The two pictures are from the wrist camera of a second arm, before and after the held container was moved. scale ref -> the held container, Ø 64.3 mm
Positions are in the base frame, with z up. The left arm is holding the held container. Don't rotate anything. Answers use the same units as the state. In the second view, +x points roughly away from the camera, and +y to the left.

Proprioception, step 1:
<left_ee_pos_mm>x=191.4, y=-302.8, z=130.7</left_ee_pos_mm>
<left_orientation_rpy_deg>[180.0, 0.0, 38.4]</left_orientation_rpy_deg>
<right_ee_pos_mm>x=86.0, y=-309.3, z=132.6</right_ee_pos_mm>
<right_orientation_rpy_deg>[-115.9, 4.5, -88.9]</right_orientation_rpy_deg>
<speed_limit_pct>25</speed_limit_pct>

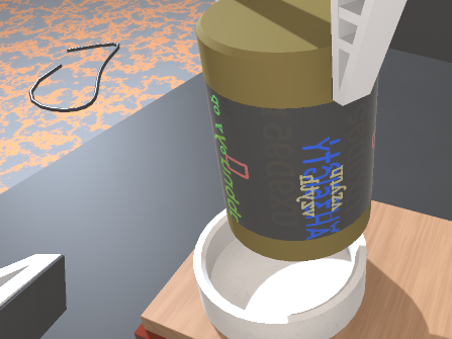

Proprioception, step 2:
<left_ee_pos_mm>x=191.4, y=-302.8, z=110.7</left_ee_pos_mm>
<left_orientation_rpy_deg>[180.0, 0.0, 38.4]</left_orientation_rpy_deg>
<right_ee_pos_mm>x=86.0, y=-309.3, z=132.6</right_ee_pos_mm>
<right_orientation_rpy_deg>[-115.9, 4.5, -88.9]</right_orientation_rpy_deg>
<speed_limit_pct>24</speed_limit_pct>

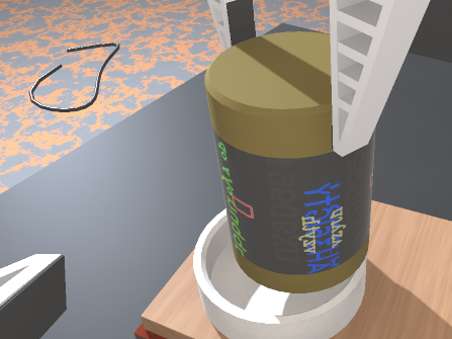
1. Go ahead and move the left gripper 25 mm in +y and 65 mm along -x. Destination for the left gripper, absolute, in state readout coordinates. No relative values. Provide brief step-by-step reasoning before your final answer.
Now at x=191.4, y=-302.8, z=110.7
Move by x=-65.0, y=25.0, z=0.0
x: 191.4 - 65.0 = 126.4
y: -302.8 + 25.0 = -277.8
z: 110.7 + 0.0 = 110.7
=> x=126.4, y=-277.8, z=110.7
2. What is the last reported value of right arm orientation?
[-115.9, 4.5, -88.9]
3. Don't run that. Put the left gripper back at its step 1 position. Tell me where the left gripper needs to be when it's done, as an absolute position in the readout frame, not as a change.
x=191.4, y=-302.8, z=130.7
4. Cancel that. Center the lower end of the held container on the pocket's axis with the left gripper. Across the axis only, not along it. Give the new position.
x=186.7, y=-293.3, z=110.7
